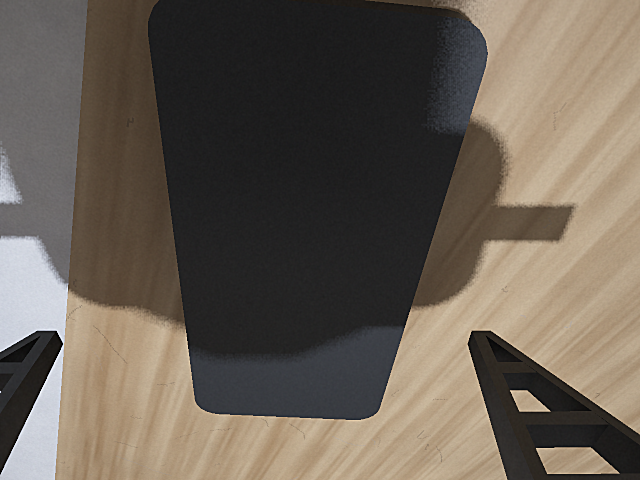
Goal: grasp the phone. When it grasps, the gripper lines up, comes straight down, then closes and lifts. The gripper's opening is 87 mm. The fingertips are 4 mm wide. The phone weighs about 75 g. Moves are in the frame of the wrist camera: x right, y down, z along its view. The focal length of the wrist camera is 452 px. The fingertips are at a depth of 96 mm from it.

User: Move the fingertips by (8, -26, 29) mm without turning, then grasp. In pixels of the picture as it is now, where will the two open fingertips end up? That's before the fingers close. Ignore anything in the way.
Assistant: (148, 220) and (462, 221)

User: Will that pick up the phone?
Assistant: Yes.
